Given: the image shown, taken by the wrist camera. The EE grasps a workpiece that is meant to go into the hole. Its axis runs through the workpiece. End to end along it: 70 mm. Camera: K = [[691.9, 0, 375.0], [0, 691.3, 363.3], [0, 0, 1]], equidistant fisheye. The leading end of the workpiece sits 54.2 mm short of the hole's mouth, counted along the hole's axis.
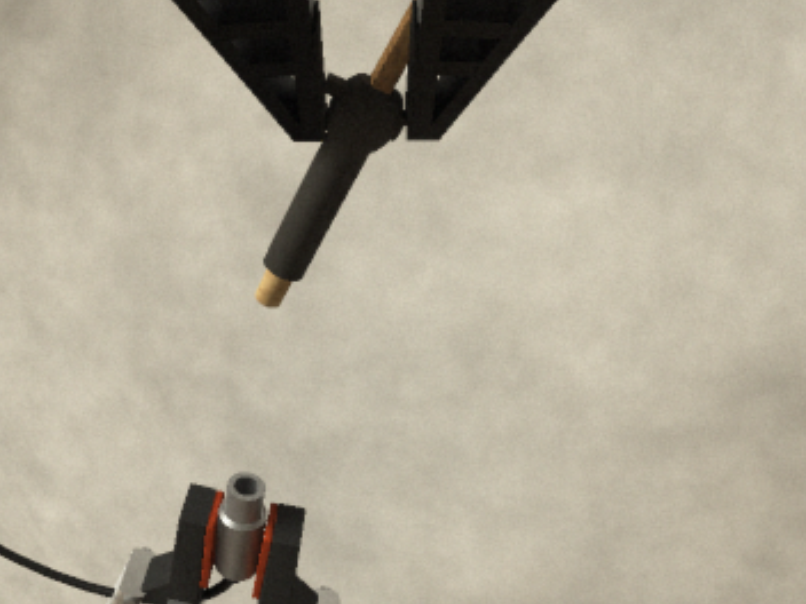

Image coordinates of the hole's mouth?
(246, 486)
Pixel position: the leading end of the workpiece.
(267, 299)
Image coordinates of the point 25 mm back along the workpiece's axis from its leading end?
(321, 194)
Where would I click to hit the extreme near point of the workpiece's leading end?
(266, 307)
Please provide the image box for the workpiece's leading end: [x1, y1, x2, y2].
[254, 290, 280, 308]
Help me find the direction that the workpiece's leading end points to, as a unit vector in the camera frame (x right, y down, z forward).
[-0.46, 0.71, 0.53]
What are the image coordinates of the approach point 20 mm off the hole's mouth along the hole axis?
(254, 427)
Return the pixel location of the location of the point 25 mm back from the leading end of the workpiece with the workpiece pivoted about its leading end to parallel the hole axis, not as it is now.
(286, 183)
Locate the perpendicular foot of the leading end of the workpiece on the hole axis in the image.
(274, 300)
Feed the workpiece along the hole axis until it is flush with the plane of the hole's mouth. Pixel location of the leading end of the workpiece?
(240, 485)
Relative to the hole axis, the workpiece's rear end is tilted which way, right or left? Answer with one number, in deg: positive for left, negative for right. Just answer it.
-15
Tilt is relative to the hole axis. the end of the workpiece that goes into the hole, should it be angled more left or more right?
right
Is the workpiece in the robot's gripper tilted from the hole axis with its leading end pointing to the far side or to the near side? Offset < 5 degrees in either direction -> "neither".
neither
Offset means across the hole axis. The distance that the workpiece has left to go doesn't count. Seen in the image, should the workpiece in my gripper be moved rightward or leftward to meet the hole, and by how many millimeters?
Rightward, 1 mm
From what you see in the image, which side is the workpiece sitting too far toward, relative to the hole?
The left
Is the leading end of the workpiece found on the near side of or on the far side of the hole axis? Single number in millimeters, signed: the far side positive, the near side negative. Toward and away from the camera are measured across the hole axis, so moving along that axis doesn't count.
0
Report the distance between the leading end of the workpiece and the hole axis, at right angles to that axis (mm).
1 mm
